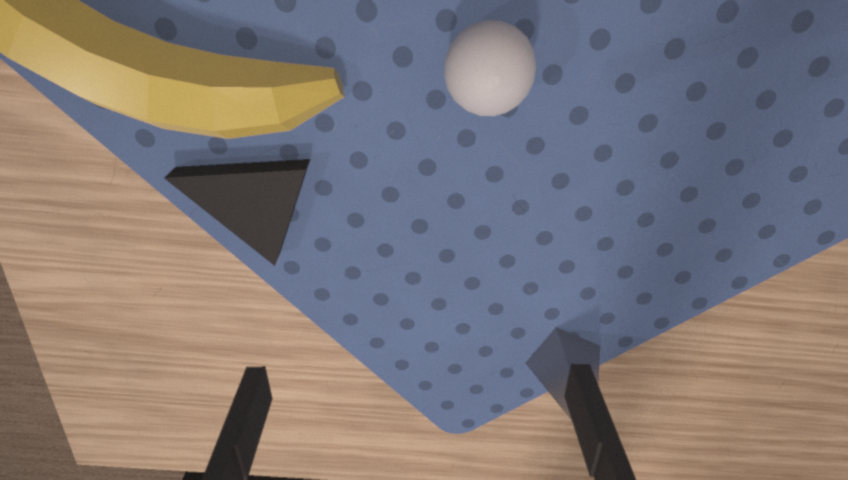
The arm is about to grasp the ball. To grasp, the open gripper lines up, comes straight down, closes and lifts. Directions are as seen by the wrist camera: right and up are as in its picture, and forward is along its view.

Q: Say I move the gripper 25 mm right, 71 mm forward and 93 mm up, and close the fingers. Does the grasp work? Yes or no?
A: Yes

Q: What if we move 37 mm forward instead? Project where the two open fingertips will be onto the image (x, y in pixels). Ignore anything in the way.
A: (308, 347) and (533, 346)

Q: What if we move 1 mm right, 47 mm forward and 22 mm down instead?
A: (316, 411) and (528, 409)
